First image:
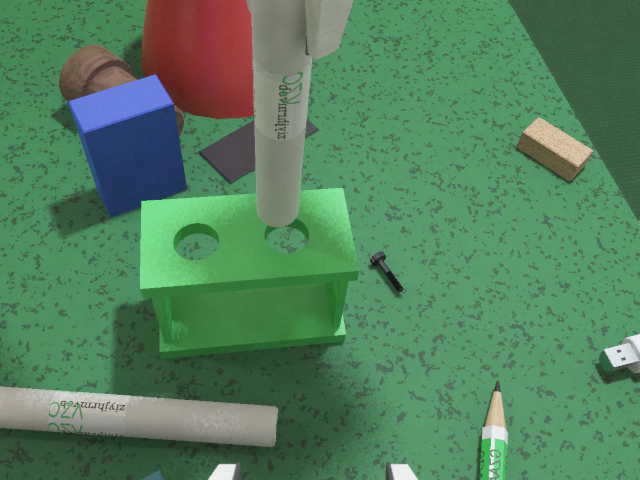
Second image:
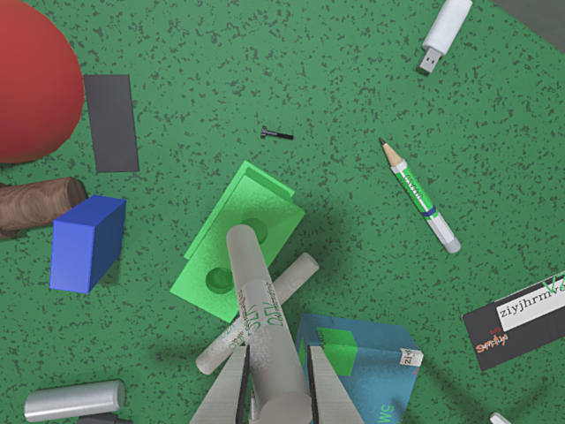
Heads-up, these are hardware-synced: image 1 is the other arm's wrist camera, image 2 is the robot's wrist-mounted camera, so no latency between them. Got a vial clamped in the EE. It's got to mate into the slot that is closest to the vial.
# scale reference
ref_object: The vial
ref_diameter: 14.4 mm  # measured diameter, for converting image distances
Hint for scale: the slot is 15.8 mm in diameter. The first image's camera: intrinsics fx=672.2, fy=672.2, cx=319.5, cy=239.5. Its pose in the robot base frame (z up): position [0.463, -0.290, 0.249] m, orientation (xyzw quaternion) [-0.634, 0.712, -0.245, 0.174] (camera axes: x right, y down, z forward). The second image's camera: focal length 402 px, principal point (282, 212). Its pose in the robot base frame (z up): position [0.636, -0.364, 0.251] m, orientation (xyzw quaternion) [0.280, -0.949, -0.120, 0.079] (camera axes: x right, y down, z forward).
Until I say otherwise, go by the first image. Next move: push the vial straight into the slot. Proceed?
No. Swing the vial's tail end 9 degrees away from the camera, pivoting on its tip. Move the vial 3.5 mm right and 4.7 mm toward the camera. Then slide it straight in.
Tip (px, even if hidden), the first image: (277, 210)
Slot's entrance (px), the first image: (286, 234)
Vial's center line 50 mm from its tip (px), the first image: (280, 126)
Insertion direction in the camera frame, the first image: [-0.06, 0.57, 0.82]
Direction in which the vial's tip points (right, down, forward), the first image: [-0.07, 0.43, 0.90]
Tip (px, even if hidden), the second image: (240, 237)
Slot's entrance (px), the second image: (252, 232)
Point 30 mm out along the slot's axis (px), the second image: (253, 254)
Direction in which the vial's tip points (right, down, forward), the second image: [-0.20, -0.36, 0.91]
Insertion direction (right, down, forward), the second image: [-0.08, -0.27, 0.96]
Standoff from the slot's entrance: 7.9 mm
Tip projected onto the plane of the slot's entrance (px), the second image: (241, 232)
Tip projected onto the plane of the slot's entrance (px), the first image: (277, 223)
